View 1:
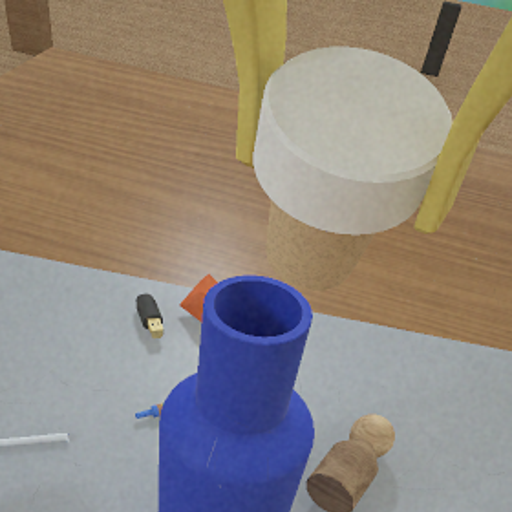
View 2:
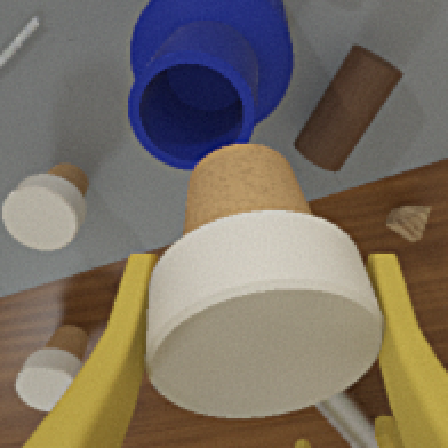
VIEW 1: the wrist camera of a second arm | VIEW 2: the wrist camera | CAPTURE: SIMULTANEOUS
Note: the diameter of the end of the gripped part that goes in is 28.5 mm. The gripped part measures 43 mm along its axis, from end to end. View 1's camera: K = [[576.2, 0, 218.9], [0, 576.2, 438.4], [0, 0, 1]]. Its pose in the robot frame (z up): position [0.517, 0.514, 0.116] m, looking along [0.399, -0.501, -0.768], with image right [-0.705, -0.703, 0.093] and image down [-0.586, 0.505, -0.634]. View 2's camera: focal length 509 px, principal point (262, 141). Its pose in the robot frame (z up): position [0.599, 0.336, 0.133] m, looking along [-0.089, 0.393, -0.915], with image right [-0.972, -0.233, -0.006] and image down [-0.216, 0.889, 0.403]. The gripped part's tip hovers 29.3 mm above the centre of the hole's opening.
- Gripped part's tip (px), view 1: (310, 253)
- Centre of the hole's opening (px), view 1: (258, 307)
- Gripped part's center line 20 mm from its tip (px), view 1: (330, 196)
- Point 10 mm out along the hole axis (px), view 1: (262, 281)
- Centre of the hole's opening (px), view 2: (191, 114)
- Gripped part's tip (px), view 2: (241, 185)
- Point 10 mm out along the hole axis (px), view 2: (186, 127)
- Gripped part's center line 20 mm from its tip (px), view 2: (252, 252)
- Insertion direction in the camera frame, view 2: [0.01, -0.40, 0.92]
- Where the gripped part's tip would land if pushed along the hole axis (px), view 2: (246, 136)
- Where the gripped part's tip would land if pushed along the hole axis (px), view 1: (290, 336)

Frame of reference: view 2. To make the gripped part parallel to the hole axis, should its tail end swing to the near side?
Yes

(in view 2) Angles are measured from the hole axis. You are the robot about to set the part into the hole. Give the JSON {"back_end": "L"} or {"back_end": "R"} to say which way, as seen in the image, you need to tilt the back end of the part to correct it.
{"back_end": "L"}

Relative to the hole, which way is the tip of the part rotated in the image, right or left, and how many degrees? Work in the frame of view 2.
Left, 11 degrees

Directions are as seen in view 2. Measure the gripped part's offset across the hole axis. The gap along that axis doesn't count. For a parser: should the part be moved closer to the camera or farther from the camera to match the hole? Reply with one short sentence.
It should be moved closer to the camera.

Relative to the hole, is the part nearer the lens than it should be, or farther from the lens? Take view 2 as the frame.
Farther

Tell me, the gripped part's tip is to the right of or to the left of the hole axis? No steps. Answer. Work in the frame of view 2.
Right

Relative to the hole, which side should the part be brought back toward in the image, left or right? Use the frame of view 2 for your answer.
Left

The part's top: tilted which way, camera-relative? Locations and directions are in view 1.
Toward the camera.

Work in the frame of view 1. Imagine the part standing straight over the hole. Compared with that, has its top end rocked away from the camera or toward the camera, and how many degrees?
Toward the camera, 15 degrees.

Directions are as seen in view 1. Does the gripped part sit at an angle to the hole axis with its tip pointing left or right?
Left
